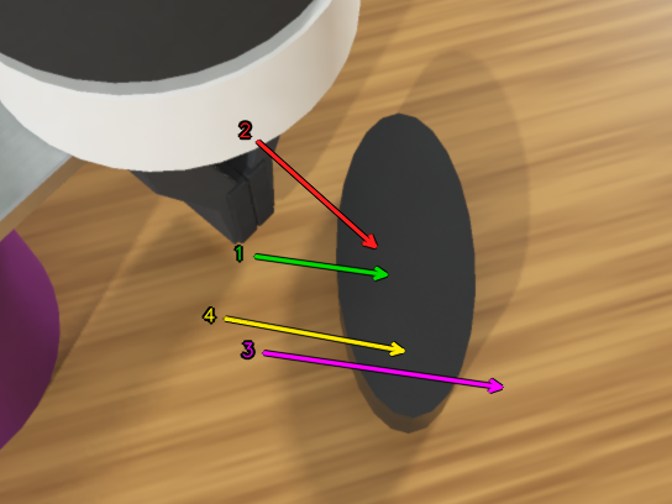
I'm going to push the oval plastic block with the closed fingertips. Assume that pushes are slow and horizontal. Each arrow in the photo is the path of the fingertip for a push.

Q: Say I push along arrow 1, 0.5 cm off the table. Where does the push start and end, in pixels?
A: From (256, 256) to (385, 274)

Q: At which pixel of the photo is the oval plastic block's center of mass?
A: (403, 269)

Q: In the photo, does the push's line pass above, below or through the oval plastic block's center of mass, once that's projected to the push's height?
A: Through it

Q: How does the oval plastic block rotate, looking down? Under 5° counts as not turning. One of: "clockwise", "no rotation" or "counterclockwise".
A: no rotation
